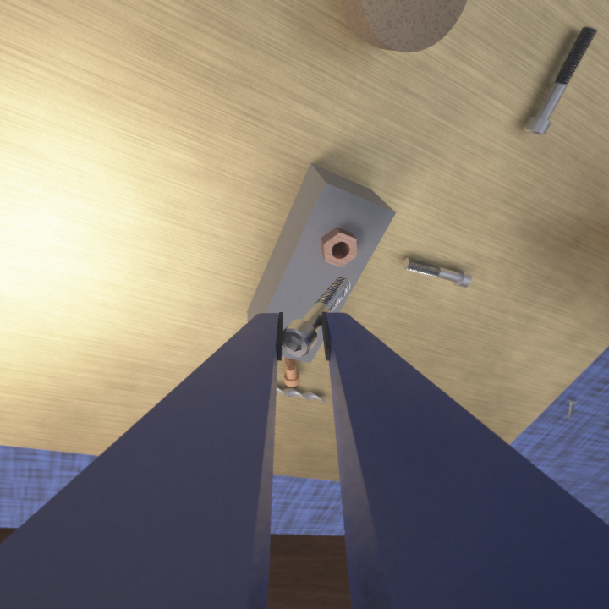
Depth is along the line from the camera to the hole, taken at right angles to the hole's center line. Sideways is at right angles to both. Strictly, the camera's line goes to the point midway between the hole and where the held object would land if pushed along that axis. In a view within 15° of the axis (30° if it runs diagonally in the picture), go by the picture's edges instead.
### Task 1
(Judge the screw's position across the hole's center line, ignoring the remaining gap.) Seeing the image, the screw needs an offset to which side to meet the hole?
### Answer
The right
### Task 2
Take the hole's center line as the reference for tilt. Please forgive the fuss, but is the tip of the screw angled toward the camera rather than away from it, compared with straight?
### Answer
No
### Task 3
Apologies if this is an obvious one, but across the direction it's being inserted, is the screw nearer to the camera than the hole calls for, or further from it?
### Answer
further
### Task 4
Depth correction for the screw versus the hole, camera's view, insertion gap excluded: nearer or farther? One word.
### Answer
nearer
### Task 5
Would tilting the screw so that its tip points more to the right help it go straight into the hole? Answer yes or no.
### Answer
no
